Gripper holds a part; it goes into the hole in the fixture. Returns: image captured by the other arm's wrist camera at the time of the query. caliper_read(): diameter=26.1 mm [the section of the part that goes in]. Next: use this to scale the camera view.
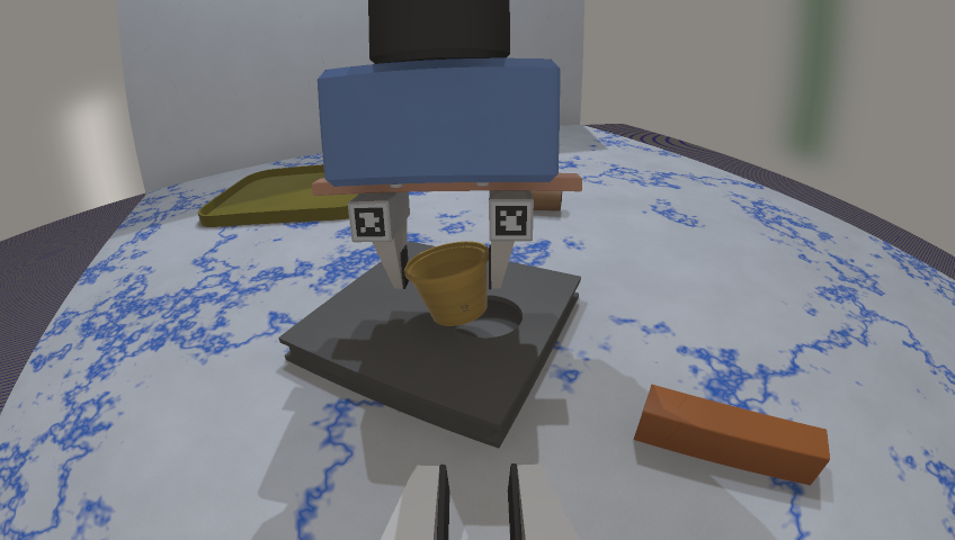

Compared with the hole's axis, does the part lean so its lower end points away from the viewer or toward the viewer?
Toward
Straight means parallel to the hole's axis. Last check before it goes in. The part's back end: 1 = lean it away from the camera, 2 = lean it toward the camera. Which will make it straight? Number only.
2
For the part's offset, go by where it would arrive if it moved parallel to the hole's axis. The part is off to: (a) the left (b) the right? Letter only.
a
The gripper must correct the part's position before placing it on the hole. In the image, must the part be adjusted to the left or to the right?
To the right
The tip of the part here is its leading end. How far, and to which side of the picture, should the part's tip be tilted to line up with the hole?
11° to the left
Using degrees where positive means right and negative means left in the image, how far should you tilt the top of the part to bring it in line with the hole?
11°
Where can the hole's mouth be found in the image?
(485, 314)
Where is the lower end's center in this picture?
(459, 310)
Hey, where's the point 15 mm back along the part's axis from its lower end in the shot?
(452, 282)
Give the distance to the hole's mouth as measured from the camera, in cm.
20.6 cm
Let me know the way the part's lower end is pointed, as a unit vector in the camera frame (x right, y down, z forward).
[0.20, 0.89, 0.41]
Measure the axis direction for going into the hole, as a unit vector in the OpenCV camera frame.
[0.01, 0.88, 0.48]
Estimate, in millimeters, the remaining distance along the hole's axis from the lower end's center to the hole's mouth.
2.8 mm
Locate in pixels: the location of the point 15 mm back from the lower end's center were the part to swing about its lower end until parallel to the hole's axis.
(458, 283)
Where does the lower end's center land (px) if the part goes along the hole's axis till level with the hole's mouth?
(460, 315)
